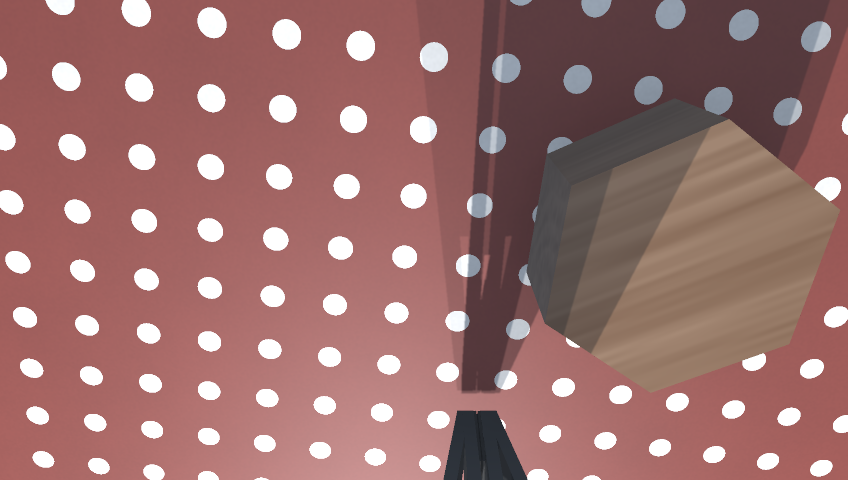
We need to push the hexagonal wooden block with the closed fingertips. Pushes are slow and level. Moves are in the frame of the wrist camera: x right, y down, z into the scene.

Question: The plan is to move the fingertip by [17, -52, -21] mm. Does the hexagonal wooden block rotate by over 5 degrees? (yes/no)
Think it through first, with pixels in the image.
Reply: The push goes from [476, 422] to [572, 188].
In the image, it goes mostly up.
The center of mass is at [662, 245]. Projected to the push's height, it's at [652, 235].
The push's line passes left of the center of mass.
Pushing up, left of the center of mass, turns it clockwise.
Answer: yes
